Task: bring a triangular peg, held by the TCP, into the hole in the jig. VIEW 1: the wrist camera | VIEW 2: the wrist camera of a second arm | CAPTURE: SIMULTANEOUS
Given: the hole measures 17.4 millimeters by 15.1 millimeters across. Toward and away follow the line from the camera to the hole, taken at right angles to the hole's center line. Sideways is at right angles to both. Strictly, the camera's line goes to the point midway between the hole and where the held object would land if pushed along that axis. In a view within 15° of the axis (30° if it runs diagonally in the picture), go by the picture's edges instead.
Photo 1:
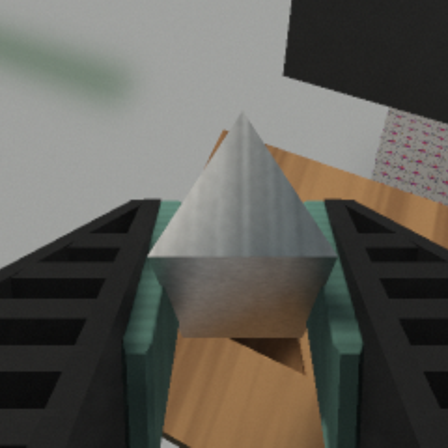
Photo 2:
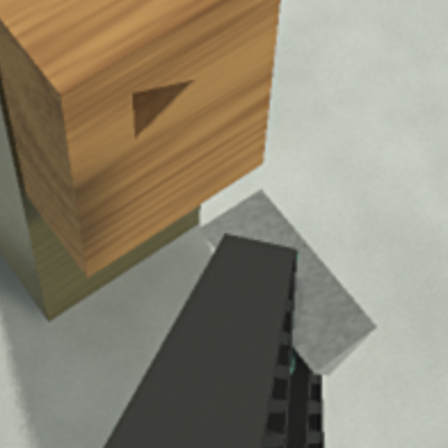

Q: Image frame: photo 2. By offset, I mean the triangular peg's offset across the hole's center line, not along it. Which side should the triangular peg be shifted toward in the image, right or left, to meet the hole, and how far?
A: Right, 3.5 mm
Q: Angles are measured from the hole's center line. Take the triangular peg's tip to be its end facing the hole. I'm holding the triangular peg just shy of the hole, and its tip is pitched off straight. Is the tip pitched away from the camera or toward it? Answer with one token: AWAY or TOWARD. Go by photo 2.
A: TOWARD
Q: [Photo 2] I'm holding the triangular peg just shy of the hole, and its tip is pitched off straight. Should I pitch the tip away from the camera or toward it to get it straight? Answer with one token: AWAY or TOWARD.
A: AWAY
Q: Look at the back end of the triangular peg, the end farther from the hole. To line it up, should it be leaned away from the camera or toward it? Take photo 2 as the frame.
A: Toward it
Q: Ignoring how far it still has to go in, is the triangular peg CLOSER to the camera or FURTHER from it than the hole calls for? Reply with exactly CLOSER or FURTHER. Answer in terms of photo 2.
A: CLOSER
